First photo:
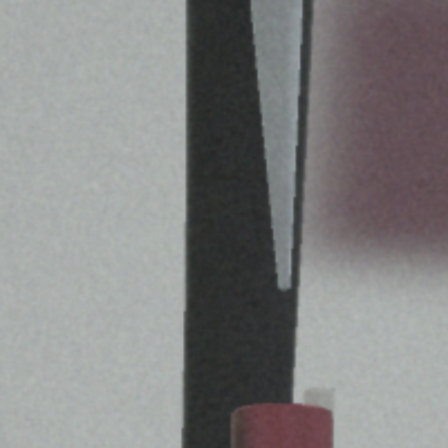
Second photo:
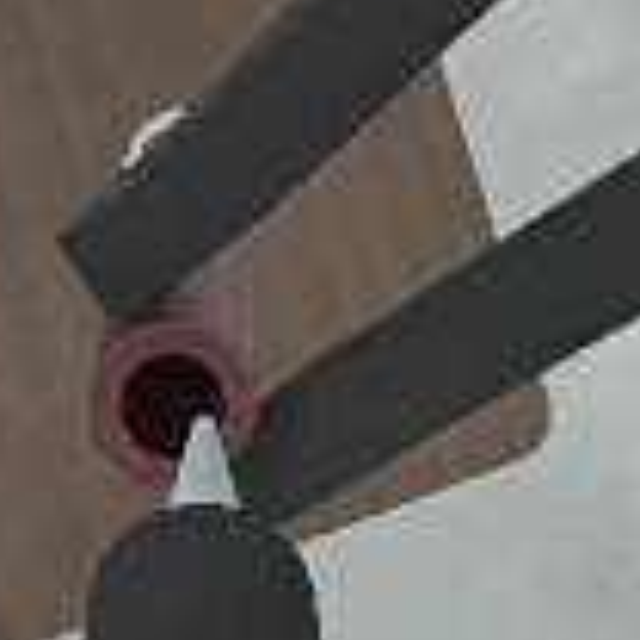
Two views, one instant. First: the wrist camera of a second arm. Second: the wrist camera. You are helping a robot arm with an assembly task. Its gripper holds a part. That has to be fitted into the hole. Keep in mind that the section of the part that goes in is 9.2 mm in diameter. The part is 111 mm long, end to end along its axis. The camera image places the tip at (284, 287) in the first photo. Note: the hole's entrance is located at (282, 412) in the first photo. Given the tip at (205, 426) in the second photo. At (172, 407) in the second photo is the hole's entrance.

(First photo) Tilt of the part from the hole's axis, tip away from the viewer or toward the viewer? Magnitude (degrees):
1° toward
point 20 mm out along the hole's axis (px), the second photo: (169, 454)
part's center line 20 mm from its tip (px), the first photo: (281, 169)
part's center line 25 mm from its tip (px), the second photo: (204, 502)
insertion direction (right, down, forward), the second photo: [-0.05, -0.35, 0.93]
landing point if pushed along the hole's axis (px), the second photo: (205, 381)

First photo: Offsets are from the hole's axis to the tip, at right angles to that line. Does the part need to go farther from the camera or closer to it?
Farther from the camera, by 4.0 mm.

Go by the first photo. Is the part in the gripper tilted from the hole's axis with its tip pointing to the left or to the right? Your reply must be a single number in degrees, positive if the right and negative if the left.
1
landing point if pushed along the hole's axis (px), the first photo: (285, 407)
